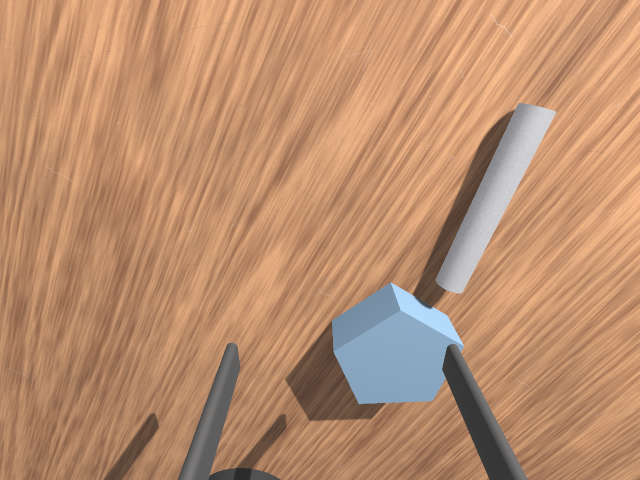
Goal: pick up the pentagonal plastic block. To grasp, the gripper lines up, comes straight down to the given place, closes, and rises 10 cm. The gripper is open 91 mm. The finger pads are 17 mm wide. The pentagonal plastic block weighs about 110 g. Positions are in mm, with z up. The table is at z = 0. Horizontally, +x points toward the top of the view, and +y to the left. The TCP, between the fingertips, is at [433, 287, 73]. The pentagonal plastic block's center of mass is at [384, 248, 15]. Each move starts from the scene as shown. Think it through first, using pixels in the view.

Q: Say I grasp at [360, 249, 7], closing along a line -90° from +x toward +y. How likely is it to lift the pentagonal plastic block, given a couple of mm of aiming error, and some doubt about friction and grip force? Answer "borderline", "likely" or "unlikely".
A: Open fingertips: [323, 365] and [450, 365]
Their height above the table: 7 mm
Way in: clear.
The fingers overlap it by 23 mm from their tips.
Width at the pads: 59 mm
Once gripped, the pads press on it about 20° from head-on.
Weight: about 110 g
Center of mass: [392, 347], 24 mm horizontally from the middle of where it's gripped
The pads can hold that.
Answer: likely

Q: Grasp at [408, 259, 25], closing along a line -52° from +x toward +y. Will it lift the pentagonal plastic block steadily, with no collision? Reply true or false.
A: Open fingertips: [322, 363] and [447, 290]
Their height above the table: 25 mm
Way in: clear.
The fingers overlap it by 5 mm from their tips.
Width at the pads: 57 mm
Once gripped, the pads press on it about 20° from head-on.
Weight: about 110 g
Center of mass: [392, 347], 27 mm horizontally from the middle of where it's gripped
The pads can hold that.
Answer: true

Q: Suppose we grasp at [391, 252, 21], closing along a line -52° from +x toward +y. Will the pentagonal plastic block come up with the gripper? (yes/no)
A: Open fingertips: [333, 377] and [452, 310]
Their height above the table: 21 mm
Way in: clear.
The fingers overlap it by 9 mm from their tips.
Width at the pads: 69 mm
Once gripped, the pads press on it about 20° from head-on.
Weight: about 110 g
Center of mass: [392, 347], 8 mm horizontally from the middle of where it's gripped
The pads can hold that.
Answer: yes
